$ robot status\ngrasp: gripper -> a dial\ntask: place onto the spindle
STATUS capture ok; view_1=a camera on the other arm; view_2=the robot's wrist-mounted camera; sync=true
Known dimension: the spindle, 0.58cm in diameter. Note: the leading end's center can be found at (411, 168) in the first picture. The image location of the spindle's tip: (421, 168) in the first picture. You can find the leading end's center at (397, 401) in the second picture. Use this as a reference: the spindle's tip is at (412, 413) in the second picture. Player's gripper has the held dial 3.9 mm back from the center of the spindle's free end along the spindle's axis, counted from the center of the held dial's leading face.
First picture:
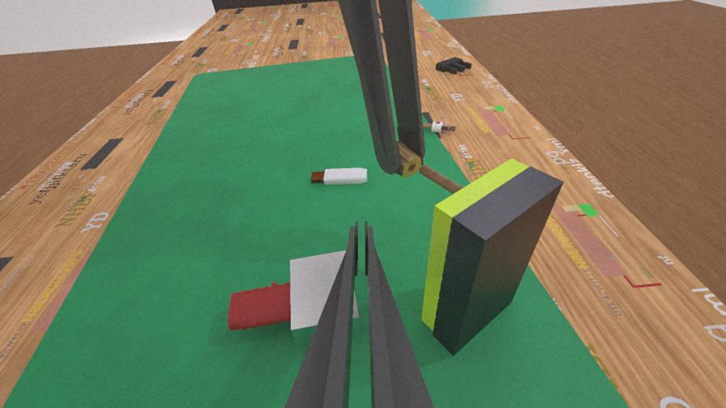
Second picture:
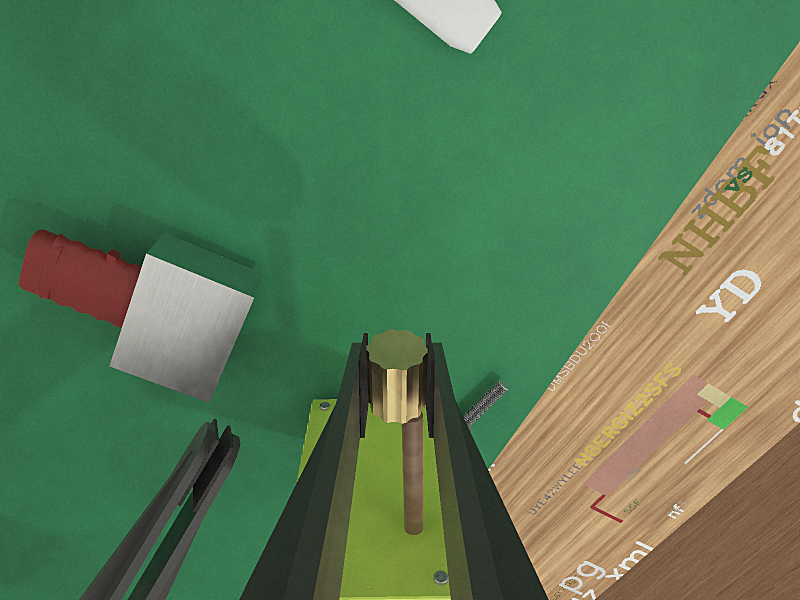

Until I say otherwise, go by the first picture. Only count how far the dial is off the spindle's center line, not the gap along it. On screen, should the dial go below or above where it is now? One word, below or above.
above

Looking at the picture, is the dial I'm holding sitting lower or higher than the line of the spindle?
lower

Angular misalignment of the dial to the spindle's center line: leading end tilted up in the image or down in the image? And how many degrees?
Down, 8 degrees

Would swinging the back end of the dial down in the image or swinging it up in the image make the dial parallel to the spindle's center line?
Down

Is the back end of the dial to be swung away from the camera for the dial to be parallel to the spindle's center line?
Yes

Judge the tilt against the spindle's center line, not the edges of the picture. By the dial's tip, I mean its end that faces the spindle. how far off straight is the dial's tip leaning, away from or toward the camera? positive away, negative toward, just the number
+6°

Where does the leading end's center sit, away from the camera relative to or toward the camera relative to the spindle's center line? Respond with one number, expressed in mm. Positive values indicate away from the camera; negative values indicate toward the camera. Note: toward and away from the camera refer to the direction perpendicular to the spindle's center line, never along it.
-2.9

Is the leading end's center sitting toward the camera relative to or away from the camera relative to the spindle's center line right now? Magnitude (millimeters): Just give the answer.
Toward, 2.9 mm
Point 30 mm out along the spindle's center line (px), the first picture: (387, 147)
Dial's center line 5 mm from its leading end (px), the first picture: (406, 163)
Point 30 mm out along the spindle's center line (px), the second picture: (411, 313)
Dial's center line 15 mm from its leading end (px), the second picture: (396, 359)
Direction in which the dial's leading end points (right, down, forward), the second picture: [0.00, 0.79, 0.61]
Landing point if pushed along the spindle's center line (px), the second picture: (397, 413)
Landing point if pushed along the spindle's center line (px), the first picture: (416, 171)
